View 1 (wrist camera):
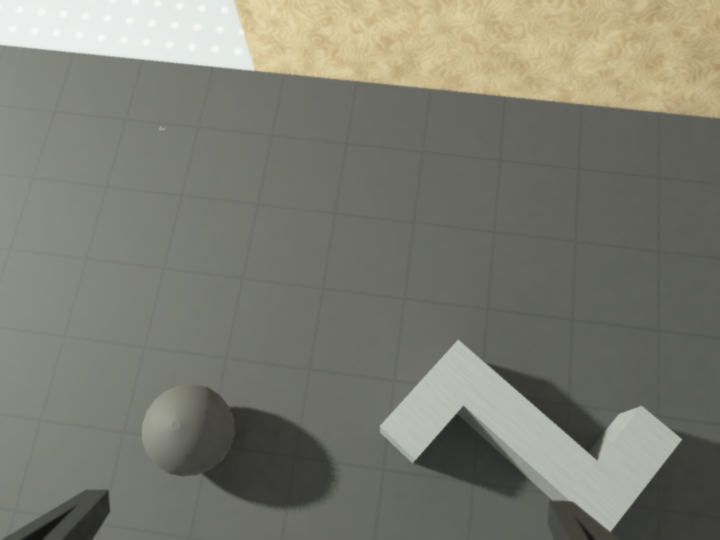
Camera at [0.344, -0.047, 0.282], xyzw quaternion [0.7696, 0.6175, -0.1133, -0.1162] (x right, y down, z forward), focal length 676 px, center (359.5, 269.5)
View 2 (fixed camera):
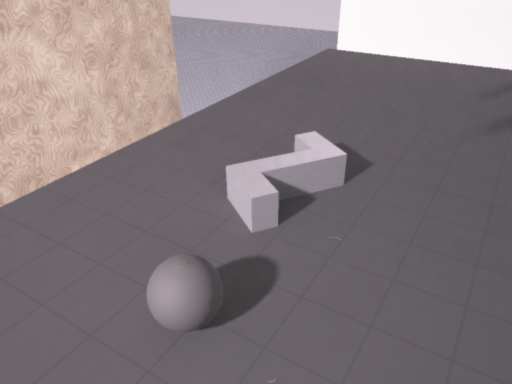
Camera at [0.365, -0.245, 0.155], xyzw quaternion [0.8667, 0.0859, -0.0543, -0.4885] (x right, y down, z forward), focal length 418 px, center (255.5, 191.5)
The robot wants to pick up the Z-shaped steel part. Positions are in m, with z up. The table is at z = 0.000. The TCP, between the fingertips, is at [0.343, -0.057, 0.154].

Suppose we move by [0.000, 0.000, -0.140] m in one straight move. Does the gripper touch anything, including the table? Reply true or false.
false

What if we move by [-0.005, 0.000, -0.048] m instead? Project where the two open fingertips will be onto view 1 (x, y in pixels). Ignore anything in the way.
[180, 479] and [496, 486]

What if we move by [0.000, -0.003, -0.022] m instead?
[134, 503] and [509, 512]
